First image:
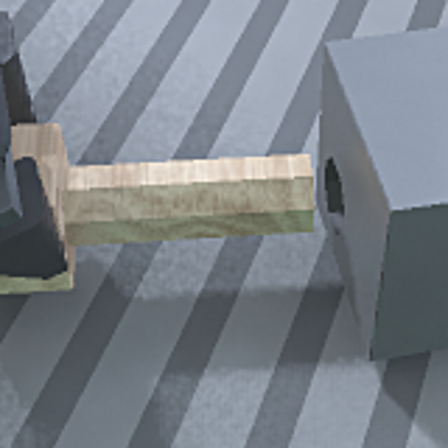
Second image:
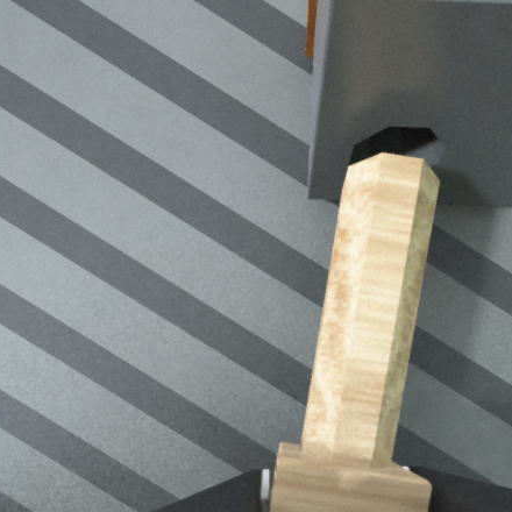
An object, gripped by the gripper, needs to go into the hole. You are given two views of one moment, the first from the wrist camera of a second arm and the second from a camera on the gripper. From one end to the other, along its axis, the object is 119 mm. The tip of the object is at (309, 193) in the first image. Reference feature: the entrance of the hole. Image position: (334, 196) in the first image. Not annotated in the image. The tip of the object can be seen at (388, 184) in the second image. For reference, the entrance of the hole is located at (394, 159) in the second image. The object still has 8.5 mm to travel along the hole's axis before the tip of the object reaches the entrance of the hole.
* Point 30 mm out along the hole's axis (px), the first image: (248, 209)
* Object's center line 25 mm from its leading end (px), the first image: (236, 197)
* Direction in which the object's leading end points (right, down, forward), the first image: [1.00, -0.06, 0.05]
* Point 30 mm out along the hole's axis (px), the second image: (388, 260)
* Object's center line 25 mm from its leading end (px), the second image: (374, 269)
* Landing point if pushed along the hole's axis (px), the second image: (390, 155)
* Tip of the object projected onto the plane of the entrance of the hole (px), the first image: (333, 190)

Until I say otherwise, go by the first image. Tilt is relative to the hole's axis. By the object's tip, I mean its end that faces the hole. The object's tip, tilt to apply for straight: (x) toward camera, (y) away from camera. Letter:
y

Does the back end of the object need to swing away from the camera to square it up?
No

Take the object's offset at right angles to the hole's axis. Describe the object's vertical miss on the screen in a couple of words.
Too far up

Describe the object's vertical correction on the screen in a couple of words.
Move it down

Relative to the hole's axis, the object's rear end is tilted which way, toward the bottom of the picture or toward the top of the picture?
Up
